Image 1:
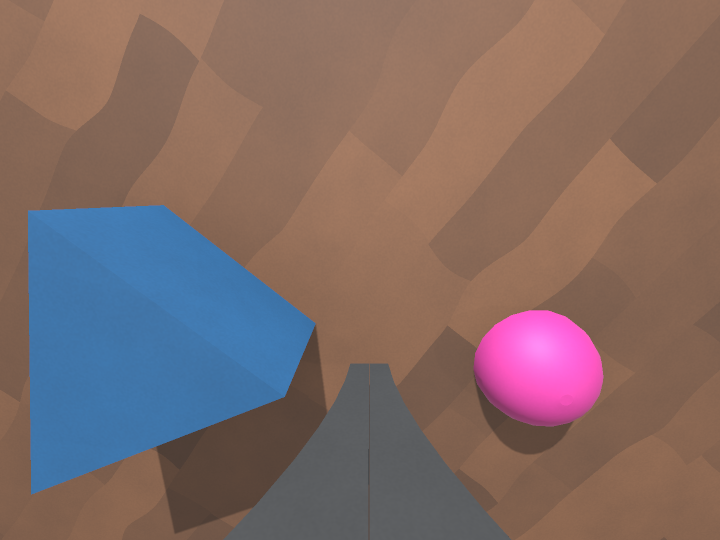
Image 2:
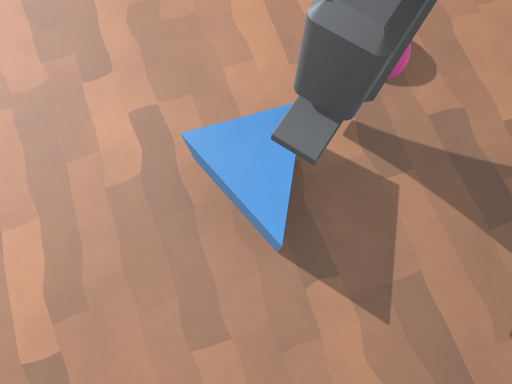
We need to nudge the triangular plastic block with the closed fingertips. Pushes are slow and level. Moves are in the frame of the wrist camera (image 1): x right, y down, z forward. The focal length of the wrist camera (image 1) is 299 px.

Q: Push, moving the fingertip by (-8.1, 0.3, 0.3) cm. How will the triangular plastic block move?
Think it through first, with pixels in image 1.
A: The push goes from (369, 374) to (153, 380).
In image 1, it goes mostly left.
The center of mass is at (171, 338). Projected to the push's height, it's at (194, 322).
The push's line passes below the center of mass.
Pushing left, below the center of mass, turns it clockwise.
Answer: It slides, and turns clockwise by about 15° (seen from above).

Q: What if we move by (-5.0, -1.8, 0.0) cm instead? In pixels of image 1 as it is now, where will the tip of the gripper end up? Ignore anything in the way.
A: (230, 326)

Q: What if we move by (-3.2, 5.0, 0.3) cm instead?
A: (283, 506)

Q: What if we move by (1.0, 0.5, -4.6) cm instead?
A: (425, 479)

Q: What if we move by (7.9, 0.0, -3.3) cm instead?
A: (684, 421)
